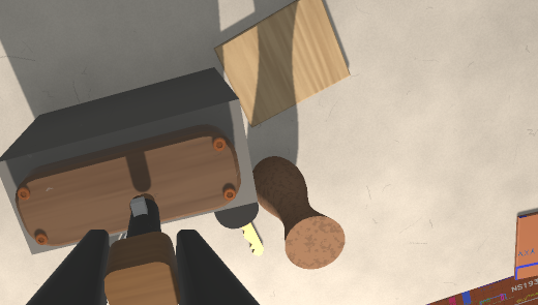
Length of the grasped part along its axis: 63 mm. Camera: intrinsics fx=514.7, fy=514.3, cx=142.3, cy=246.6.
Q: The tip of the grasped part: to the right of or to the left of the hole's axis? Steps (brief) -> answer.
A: Tip at (145, 201), hole at (140, 205)
Gap along the axis ≈ 3.5 mm
Pushed straight in, it lands at (145, 198)
Its miss has a component of 5.3 px to the right
Scale that way ≈ 2.69 px/mm
Offset = 5.3 / 2.69 = 2.0 mm
Final answer: right
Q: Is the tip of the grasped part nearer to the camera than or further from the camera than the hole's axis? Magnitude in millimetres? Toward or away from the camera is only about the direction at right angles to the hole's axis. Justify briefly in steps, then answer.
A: Tip at (145, 201), hole at (140, 205)
Gap along the axis ≈ 3.5 mm
Pushed straight in, it lands at (145, 198)
Its miss has a component of 7.3 px nearer to the camera
Scale that way ≈ 2.51 px/mm
Offset = 7.3 / 2.51 = 2.9 mm
Final answer: 2.9 mm nearer
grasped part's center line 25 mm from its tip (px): (144, 230)
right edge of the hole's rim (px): (150, 205)
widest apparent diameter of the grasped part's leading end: 19 px
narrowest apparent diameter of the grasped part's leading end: 17 px
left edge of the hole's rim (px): (129, 204)
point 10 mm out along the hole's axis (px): (139, 215)
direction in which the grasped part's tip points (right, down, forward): [0.02, -0.45, 0.89]
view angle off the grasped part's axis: 22 degrees
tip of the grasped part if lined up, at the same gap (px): (139, 208)
